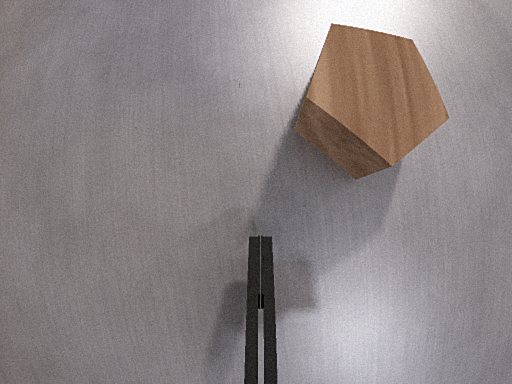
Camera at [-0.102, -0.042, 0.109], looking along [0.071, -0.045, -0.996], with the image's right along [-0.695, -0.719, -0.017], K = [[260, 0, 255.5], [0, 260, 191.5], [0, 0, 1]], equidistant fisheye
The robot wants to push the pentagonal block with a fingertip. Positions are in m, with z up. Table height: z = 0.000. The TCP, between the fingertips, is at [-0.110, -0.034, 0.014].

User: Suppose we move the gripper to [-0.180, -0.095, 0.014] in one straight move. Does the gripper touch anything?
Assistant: No
